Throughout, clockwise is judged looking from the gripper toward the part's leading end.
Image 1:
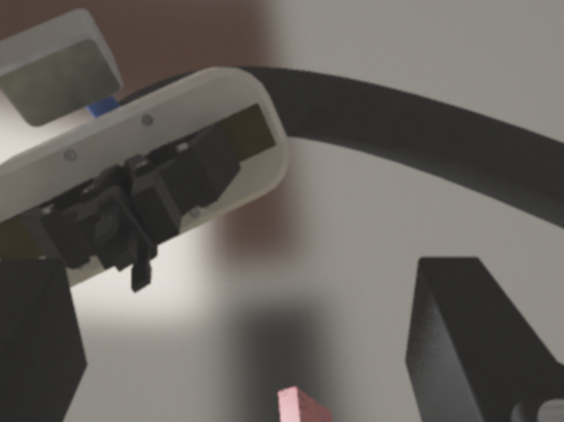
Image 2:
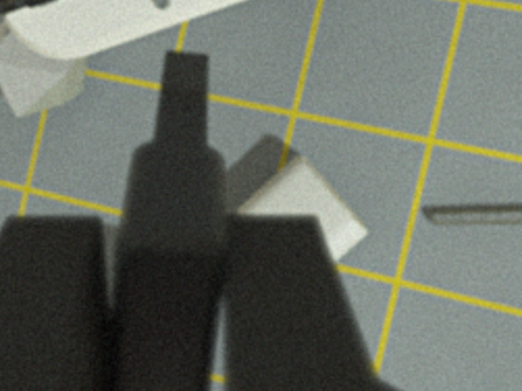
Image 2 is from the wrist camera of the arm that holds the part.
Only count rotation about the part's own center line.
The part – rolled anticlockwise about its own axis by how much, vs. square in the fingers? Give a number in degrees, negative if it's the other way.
-6
